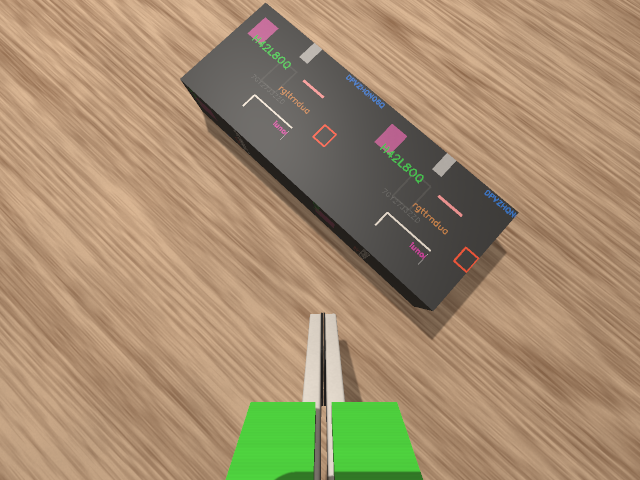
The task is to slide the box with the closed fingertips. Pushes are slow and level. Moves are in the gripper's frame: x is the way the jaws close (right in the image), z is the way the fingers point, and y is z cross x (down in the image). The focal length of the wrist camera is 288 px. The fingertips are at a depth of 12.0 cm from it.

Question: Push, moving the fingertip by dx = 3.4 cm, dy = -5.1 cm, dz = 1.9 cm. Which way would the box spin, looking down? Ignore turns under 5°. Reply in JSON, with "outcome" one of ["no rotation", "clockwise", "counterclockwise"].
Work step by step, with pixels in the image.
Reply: The push goes from (323, 336) to (398, 208).
In the image, it goes mostly up.
The center of mass is at (340, 155). Projected to the push's height, it's at (340, 149).
The push's line passes right of the center of mass.
Pushing up, right of the center of mass, turns it counterclockwise.
Answer: {"outcome": "counterclockwise"}

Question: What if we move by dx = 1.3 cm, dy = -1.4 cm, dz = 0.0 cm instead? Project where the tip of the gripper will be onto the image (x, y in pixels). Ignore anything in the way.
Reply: (354, 303)

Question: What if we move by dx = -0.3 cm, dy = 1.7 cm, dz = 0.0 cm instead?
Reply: (316, 371)
